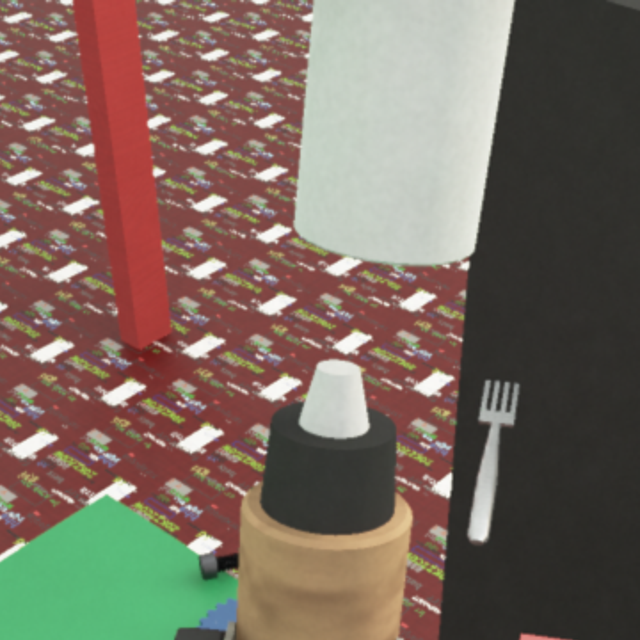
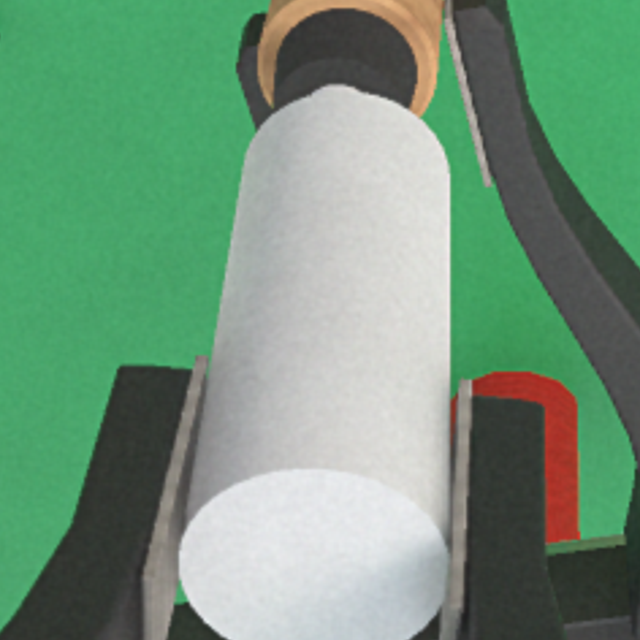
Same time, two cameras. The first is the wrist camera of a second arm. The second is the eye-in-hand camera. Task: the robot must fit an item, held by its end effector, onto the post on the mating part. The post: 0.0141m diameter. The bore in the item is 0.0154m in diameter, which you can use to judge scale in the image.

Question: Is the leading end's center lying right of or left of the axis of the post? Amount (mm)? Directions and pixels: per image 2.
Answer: 1.6 mm right
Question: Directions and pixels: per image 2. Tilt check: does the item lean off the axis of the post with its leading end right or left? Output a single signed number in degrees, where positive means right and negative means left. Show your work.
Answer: Leading end at (346,178)
30 mm back along its center line: (328,405)
If it were straight, that would be at (313,397)
The difference has a component of 16.3 px right
At about 13.9 px/mm, that's 16.3 / 13.9 = 1.2 mm
Its back end leans asin(1.2 / 30) = 2° that way, so its leading end points left
Final answer: -2
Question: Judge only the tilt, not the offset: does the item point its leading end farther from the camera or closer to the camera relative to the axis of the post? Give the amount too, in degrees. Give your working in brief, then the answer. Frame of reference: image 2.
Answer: Leading end at (346,178)
30 mm back along its center line: (328,405)
If it were straight, that would be at (313,397)
The difference has a component of 5.7 px farther from the camera
At about 10.85 px/mm, that's 5.7 / 10.85 = 0.5 mm
Its back end leans asin(0.5 / 30) = 1° that way, so its leading end points closer to the camera
Final answer: 1° closer
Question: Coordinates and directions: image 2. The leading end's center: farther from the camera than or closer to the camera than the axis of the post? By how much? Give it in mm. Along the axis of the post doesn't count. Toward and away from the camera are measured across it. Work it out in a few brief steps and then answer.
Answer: Image 2: leading end at (346,178), post at (333,150)
Image 1: leading end at (384,237), post at (338,367)
Let g be the gap along the axis, d the offset away from image 2's camera, and s the offset to the right in image 2
s ≈ 1.6 mm
In image 2 it looks 2.2 mm out along the axis: 0.52 g + 0.86 d - 0.01 s = 2.2
In image 1 it looks 12.9 mm out along the axis: 0.94 g - 0.31 d - 0.14 s = 12.9
Solving: g = 12.3 mm, d = -4.9 mm
Final answer: 4.9 mm closer
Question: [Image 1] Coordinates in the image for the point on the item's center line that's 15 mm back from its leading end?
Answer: (404,76)
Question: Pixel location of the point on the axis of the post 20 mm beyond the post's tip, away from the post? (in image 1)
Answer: (355,161)
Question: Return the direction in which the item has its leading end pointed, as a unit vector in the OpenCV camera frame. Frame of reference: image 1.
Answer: [-0.13, 0.87, 0.49]
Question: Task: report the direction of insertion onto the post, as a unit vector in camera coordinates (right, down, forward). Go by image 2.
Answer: [0.03, -0.56, 0.83]
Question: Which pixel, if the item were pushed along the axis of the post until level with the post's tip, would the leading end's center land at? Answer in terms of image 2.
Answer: (357,107)
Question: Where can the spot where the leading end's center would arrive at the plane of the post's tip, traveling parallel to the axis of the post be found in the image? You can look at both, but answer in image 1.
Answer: (373,357)
